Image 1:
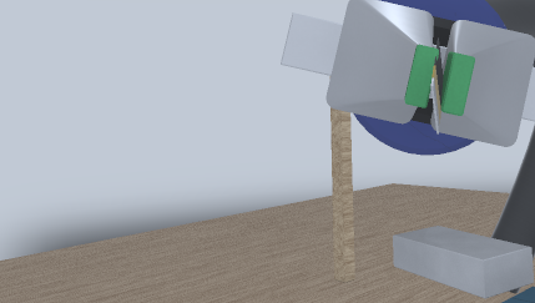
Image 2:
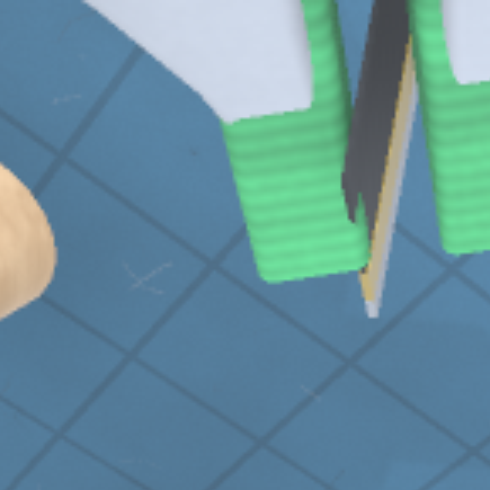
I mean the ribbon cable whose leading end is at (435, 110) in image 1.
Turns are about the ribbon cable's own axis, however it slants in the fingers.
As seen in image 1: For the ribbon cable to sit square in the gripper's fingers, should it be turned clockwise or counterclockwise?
Clockwise

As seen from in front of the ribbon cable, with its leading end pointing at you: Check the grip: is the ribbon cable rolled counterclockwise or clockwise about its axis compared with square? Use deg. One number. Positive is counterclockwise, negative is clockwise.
19

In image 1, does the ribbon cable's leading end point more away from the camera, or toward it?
Toward
